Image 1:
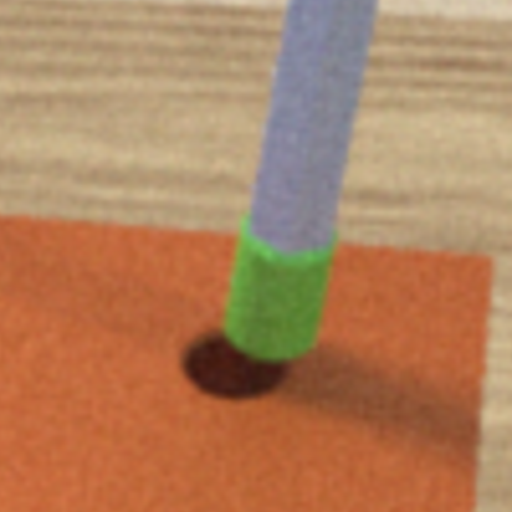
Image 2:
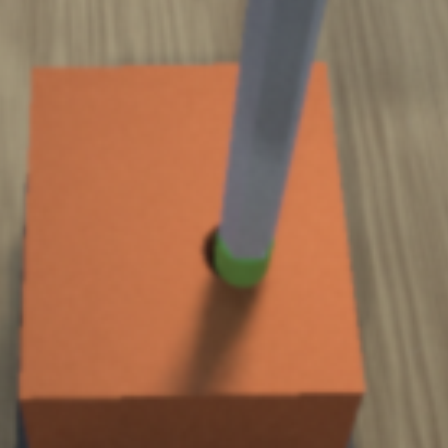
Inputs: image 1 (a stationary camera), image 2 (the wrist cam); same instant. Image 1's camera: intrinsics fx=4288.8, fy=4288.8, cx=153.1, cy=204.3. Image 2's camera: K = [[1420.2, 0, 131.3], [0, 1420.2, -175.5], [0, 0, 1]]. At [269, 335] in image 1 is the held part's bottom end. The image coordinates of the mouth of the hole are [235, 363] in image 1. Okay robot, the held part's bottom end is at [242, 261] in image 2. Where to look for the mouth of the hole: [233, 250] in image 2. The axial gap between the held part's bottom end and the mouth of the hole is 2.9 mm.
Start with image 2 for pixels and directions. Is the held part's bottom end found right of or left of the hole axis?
Right
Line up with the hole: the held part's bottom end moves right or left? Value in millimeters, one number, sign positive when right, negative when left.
-1.7
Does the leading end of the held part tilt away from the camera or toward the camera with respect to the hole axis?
Away
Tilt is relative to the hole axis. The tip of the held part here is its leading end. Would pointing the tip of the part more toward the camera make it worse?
No
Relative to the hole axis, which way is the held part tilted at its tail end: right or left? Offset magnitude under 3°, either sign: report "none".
none
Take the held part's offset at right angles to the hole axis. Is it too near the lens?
Yes
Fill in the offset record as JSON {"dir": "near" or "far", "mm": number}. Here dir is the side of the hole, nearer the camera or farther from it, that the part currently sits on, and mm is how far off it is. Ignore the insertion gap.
{"dir": "near", "mm": 2.8}
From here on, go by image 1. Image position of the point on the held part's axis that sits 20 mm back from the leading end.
[299, 175]
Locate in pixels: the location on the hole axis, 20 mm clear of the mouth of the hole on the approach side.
[241, 201]
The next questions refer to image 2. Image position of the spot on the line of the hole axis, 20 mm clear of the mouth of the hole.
[238, 197]
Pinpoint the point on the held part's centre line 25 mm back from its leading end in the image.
[251, 209]
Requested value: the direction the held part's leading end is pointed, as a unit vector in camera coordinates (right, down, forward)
[0.01, 0.57, 0.82]
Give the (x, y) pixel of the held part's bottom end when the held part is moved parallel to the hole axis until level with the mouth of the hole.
[241, 268]
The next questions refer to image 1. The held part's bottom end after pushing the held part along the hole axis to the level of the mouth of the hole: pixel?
[268, 357]
